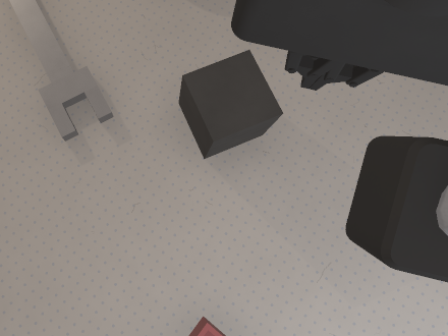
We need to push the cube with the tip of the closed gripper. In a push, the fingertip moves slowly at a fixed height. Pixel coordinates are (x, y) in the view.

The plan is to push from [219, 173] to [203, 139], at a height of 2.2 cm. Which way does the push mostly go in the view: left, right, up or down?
up

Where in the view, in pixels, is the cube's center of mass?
[225, 107]

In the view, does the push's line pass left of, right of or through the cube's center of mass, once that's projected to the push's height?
Left of it

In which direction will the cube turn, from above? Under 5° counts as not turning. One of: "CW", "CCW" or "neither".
CW
